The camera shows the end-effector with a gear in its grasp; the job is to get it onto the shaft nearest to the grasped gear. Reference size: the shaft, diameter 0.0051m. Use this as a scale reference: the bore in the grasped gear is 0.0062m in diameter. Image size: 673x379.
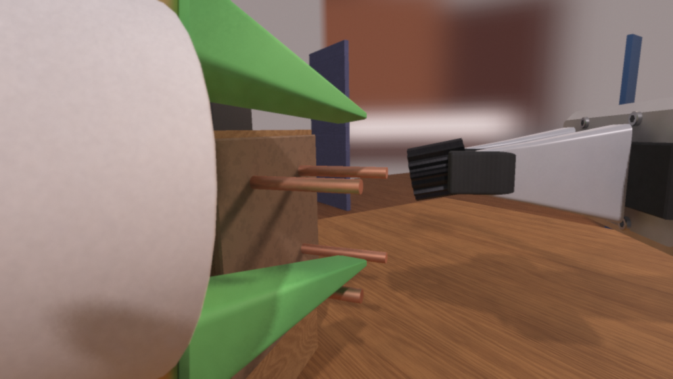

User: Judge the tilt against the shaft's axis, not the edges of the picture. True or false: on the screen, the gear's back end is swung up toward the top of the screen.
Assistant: True
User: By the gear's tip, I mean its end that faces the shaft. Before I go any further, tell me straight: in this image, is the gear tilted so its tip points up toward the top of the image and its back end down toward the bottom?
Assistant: No
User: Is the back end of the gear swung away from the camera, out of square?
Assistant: Yes
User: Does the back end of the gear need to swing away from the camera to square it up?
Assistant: No
